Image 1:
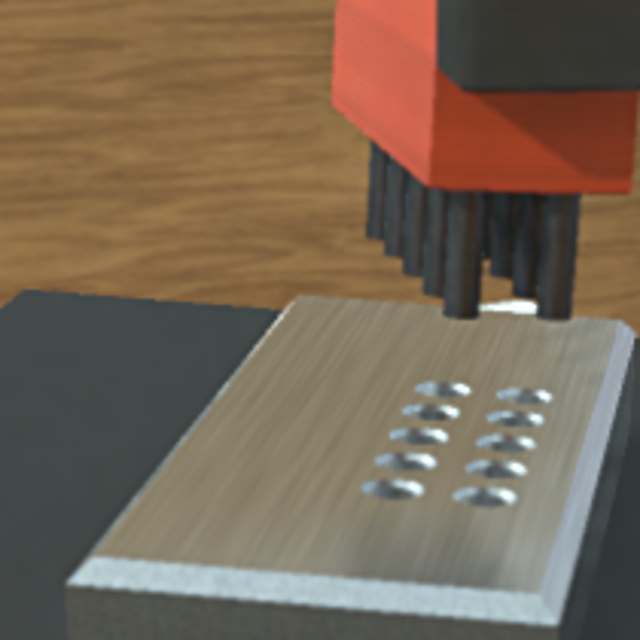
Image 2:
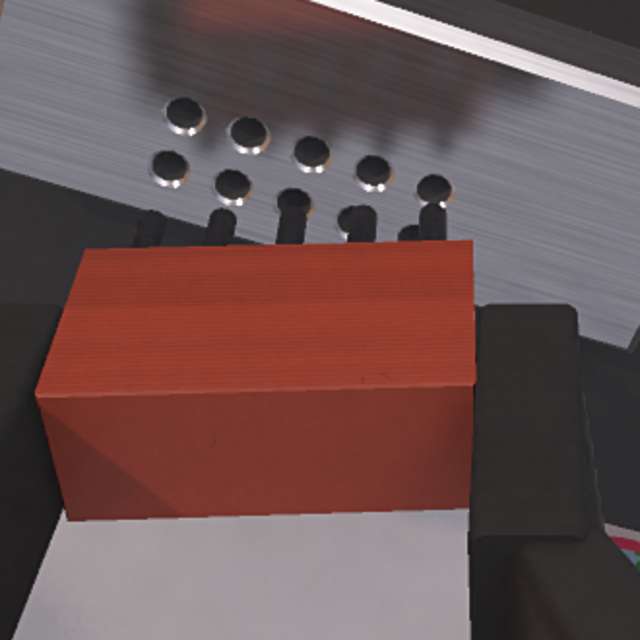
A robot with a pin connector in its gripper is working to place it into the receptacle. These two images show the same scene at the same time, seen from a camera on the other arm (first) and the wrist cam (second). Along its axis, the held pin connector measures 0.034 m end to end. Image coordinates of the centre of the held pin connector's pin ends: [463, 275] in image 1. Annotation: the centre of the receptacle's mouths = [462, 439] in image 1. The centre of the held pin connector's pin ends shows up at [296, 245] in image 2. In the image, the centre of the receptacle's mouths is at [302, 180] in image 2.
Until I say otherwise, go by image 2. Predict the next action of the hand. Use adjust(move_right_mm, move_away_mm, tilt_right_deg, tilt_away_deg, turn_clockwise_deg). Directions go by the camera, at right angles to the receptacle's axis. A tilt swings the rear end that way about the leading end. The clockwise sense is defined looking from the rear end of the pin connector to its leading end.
adjust(-0.9, 0.6, -2, -1, 21)

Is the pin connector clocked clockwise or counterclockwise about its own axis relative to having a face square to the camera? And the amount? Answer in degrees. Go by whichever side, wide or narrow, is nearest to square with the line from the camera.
counterclockwise, 12 deg
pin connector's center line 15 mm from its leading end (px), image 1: [473, 104]
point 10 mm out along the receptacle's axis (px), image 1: [466, 332]
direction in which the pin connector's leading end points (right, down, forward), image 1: [-0.08, 0.93, 0.35]
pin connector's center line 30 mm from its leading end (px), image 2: [270, 423]
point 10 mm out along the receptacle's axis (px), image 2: [293, 224]
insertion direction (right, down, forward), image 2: [-0.02, -0.54, 0.84]
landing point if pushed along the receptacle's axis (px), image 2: [310, 177]
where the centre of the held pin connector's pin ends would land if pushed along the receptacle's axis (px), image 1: [456, 436]
